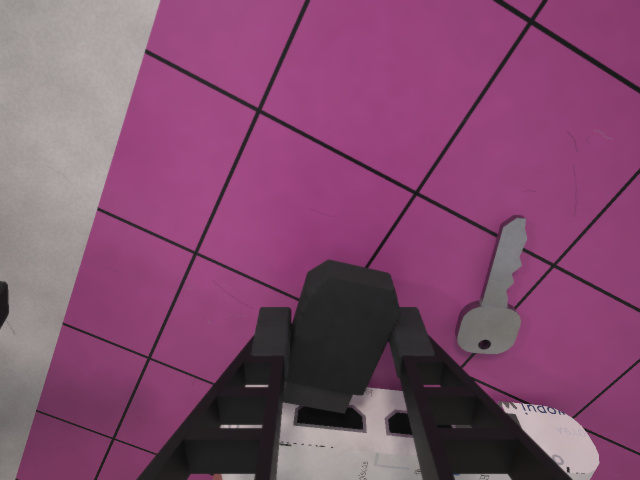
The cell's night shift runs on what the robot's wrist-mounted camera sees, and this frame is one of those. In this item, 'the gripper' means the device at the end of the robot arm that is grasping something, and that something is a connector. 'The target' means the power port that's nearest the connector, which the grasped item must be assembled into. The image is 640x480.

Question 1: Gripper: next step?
Tilt the connector's back end 10 degrees to the left and 3 degrees away from the viewer, pivoting on its tip. Turn it 3 degrees clockwise, as seen from its back end. Move the connector 6.1 mm to the right and 1.5 mm toward the viewer. Then push it straight in.
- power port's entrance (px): [330, 415]
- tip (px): [313, 397]
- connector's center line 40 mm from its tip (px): [349, 301]
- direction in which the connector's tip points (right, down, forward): [-0.25, 0.83, 0.49]
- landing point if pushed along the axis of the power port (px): [311, 408]
